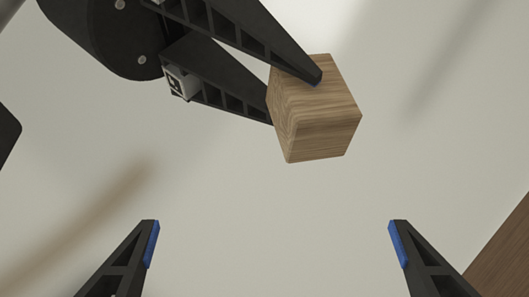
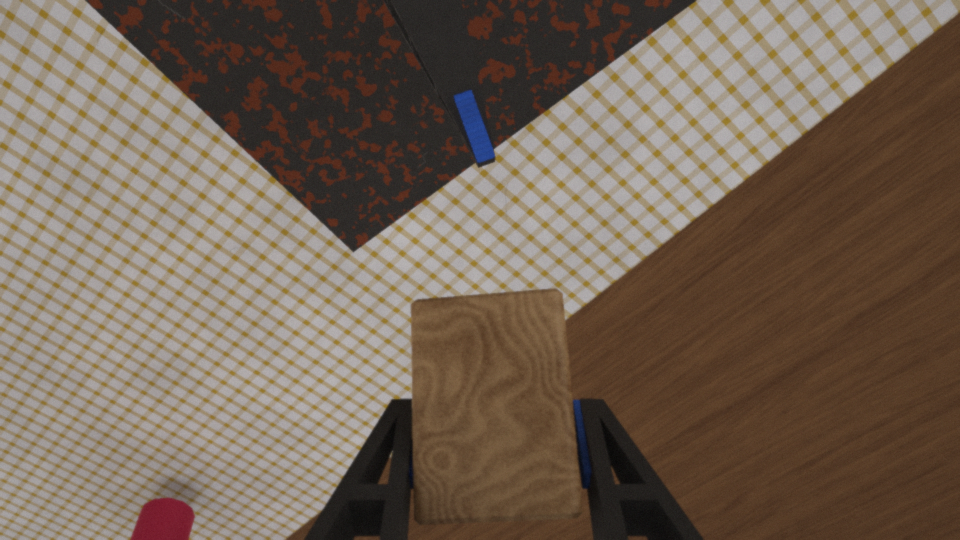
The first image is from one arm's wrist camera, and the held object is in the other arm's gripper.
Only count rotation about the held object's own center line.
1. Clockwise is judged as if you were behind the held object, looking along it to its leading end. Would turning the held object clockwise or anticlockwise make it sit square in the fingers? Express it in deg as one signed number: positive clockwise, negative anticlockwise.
8
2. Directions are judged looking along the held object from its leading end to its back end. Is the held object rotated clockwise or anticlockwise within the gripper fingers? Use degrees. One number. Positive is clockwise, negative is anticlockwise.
8
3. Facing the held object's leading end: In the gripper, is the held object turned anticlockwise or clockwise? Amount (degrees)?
clockwise, 8 degrees
